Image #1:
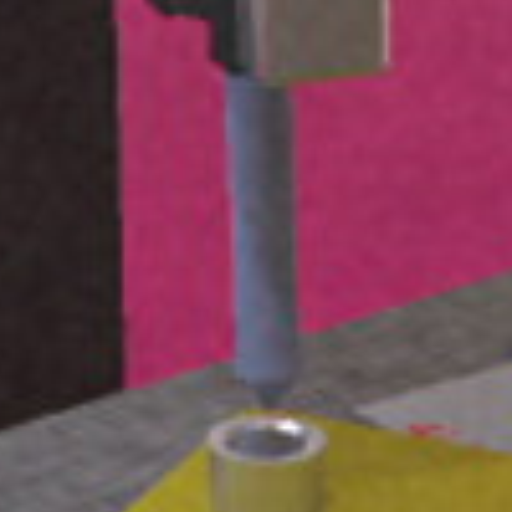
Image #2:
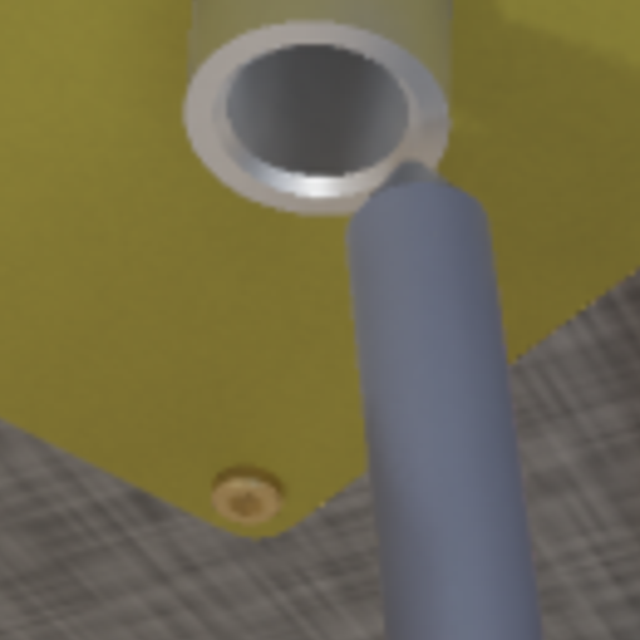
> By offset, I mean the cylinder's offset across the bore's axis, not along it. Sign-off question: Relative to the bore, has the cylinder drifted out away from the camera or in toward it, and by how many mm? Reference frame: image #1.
Out away from the camera, 5 mm

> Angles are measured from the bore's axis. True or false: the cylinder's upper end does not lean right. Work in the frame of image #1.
true

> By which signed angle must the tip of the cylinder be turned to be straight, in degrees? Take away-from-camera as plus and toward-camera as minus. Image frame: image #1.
+6°

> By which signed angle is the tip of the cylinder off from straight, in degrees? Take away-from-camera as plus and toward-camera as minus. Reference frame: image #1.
-6°

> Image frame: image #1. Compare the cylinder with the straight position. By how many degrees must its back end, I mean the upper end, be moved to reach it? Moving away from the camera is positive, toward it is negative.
-6°
